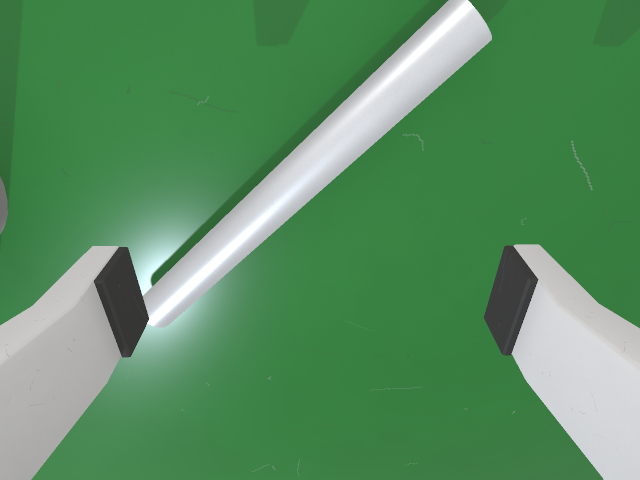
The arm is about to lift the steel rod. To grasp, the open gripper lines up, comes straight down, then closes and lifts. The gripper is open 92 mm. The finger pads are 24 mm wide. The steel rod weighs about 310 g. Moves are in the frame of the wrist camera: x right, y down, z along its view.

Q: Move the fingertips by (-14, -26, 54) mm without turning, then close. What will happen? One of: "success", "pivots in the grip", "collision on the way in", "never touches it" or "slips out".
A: success

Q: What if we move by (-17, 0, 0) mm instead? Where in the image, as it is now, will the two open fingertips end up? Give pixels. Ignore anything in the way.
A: (72, 284) and (426, 283)

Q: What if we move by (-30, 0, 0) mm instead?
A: (24, 284) and (377, 283)
